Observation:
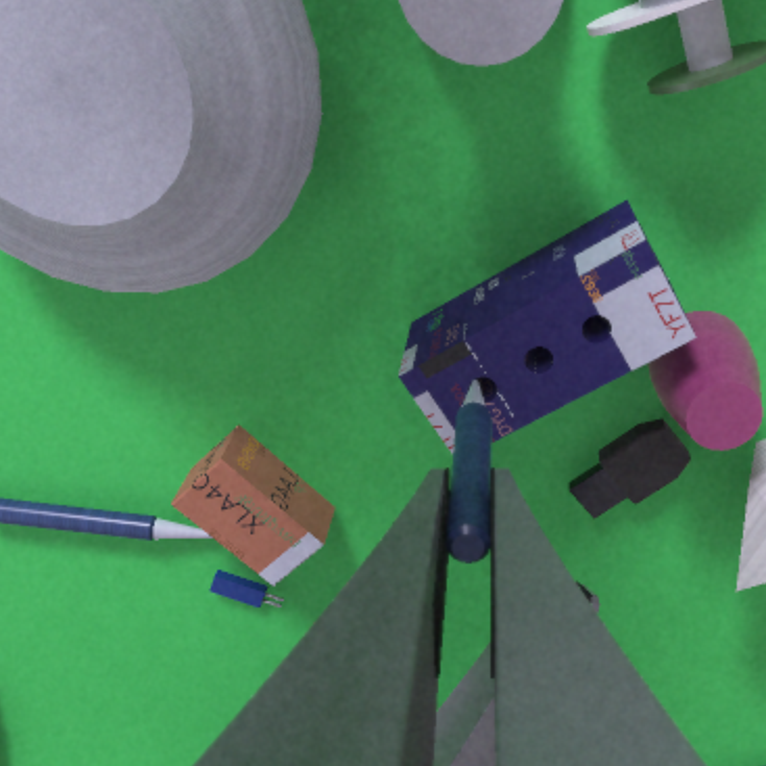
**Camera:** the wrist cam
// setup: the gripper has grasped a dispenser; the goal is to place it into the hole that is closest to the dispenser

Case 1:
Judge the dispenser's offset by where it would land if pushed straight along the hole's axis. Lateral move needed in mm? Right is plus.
1.9 mm

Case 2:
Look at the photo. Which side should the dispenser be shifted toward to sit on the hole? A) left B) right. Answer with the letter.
B

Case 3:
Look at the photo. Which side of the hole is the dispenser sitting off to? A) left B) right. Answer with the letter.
A

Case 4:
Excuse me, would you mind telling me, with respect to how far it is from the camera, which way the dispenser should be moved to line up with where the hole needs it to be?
Farther from the camera

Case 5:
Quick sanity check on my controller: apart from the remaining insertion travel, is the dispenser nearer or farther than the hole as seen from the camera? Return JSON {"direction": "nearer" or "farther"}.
{"direction": "nearer"}

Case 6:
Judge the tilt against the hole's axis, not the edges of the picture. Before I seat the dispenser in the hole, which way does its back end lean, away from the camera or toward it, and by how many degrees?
Toward the camera, by 2.2 degrees.

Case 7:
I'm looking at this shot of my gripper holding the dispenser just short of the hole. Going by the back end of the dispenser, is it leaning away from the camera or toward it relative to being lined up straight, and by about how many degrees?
Toward the camera, 2.2°
